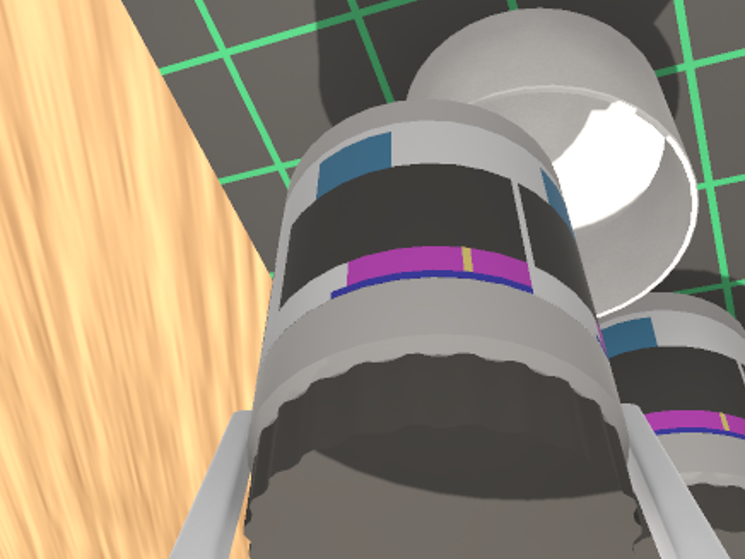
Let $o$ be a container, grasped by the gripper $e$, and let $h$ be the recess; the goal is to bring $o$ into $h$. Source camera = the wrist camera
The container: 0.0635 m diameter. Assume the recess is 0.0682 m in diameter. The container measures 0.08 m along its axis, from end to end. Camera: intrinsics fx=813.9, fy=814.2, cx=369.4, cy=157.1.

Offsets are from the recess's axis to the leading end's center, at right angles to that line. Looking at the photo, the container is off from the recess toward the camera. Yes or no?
Yes
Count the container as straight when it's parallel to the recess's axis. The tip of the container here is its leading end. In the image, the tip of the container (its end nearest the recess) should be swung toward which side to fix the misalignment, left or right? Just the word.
right
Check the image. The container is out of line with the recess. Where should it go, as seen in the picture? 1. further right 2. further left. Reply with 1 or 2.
1
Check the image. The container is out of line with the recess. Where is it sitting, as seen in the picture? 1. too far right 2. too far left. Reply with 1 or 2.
2
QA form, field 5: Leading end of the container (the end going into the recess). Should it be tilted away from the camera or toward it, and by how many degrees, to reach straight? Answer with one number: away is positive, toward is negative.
2.9°
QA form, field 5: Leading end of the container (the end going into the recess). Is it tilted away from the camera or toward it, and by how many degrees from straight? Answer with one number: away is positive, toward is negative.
-2.9°
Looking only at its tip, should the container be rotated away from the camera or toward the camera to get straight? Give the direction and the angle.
Away from the camera, 2.9°
